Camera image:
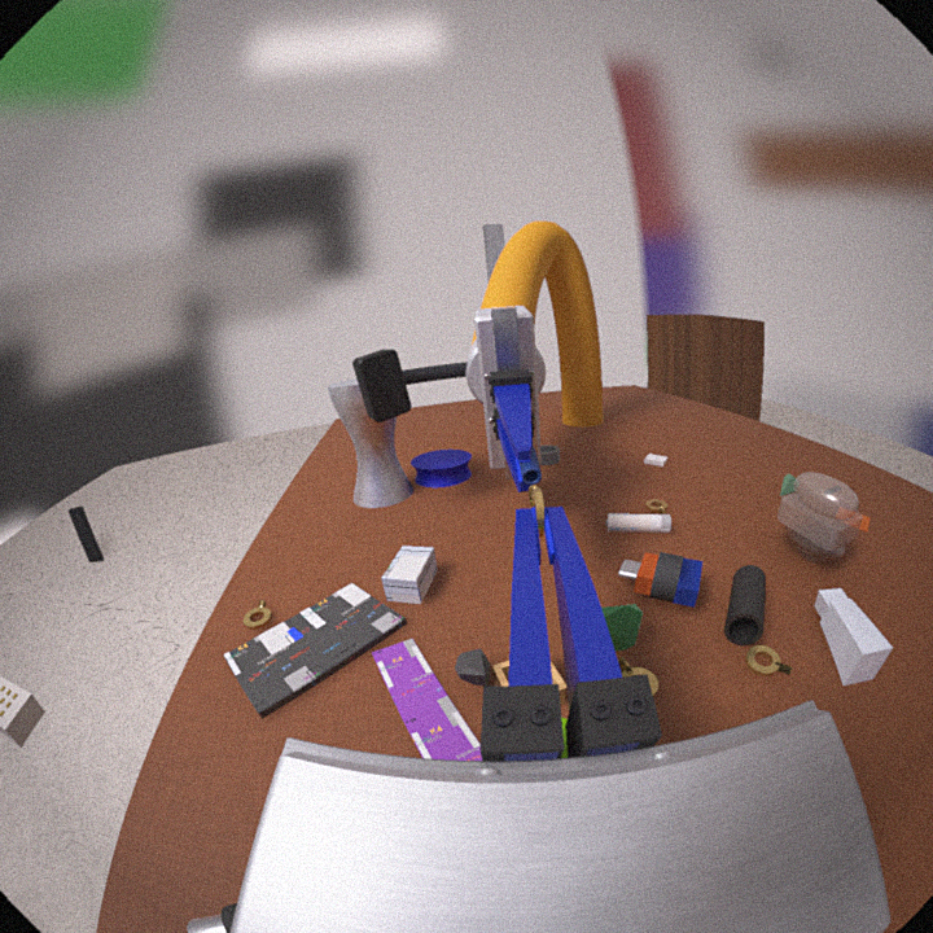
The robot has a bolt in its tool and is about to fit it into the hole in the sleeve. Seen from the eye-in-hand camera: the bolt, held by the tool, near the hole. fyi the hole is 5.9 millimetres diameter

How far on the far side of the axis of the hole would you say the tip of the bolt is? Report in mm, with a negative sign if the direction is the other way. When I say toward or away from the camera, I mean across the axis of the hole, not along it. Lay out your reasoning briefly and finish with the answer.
Tip at (533, 489), hole at (531, 477)
Gap along the axis ≈ 8.0 mm
Pushed straight in, it lands at (531, 480)
Its miss has a component of 3.0 px away from the camera
Scale that way ≈ 1.84 px/mm
Offset = 3.0 / 1.84 = 1.6 mm
So: 1.6
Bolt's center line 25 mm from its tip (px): (540, 524)
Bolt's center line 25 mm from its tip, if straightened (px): (540, 523)
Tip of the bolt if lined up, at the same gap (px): (533, 486)
